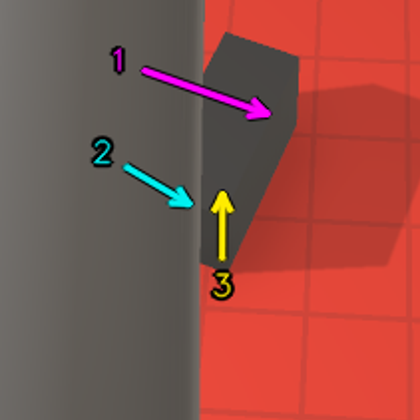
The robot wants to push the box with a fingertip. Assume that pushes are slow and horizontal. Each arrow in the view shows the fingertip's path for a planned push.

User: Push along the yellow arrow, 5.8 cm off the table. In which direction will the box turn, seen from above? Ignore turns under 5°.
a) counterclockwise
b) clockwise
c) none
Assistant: c
